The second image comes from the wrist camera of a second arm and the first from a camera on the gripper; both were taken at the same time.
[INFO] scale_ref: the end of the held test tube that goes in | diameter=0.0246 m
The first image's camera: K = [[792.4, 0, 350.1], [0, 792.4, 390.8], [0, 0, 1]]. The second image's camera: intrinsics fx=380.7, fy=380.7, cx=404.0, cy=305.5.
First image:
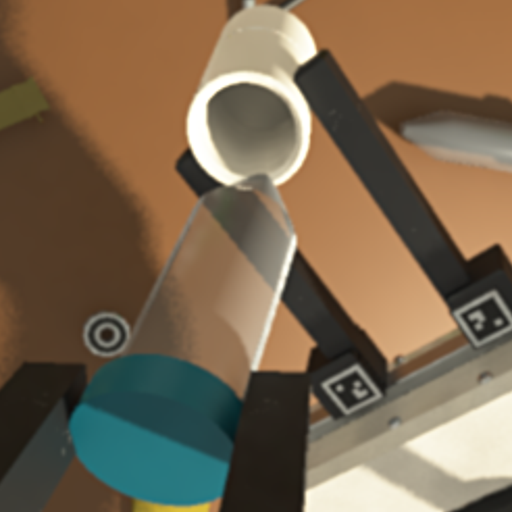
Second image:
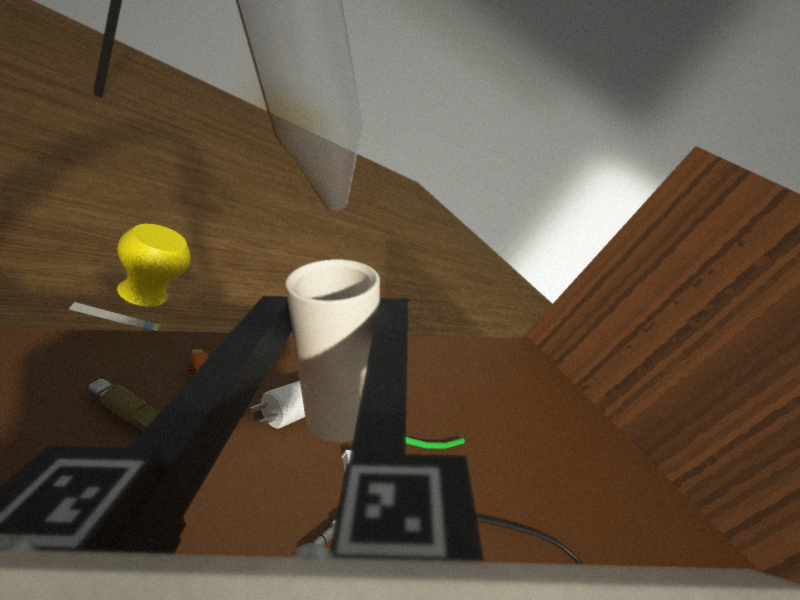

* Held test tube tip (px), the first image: [262, 184]
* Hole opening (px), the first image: [247, 133]
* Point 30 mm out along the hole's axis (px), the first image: [235, 180]
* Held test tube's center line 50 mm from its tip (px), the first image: [212, 309]
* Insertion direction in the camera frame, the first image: [0.00, -0.63, 0.77]
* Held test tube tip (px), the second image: [337, 207]
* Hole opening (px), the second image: [333, 278]
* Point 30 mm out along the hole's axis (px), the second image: [327, 194]
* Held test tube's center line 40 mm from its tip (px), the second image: [302, 53]
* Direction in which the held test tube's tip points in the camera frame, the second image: [0.13, 0.84, 0.52]
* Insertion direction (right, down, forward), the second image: [-0.03, 0.85, 0.53]
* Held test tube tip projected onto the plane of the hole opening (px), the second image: [341, 286]
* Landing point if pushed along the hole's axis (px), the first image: [270, 141]
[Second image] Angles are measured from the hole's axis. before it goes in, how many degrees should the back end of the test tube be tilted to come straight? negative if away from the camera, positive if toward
+2°
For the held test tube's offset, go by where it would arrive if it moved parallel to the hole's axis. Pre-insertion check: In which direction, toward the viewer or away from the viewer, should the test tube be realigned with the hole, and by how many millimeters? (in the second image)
Away from the viewer, 6.0 mm
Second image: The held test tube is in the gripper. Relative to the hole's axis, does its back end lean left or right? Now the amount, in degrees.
Left, 9 deg
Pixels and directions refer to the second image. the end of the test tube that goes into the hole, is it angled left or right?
right
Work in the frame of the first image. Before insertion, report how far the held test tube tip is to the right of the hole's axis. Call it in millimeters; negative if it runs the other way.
6.6
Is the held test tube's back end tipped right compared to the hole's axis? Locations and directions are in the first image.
No
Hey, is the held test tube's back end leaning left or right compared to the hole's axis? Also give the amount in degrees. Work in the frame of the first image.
Left, 6 deg
